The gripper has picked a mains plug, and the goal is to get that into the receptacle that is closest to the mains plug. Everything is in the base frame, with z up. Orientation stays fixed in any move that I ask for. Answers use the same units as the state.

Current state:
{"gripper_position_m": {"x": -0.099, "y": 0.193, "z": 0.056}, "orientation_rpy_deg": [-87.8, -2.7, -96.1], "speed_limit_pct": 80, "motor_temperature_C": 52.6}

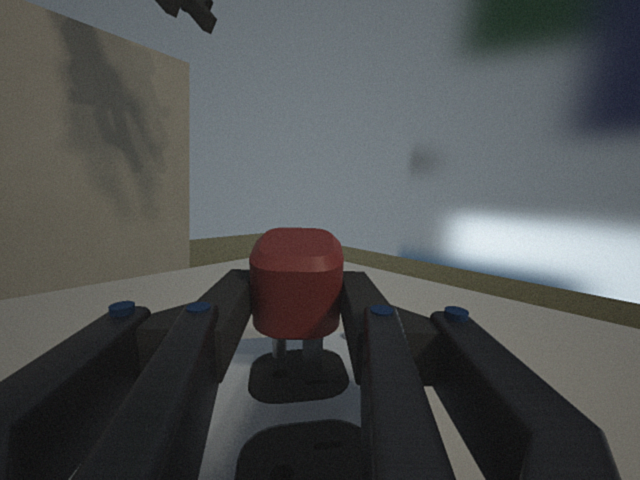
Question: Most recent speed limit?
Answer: 80%
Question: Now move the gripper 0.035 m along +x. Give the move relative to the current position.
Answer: {"x": 0.035, "y": 0.000, "z": 0.000}
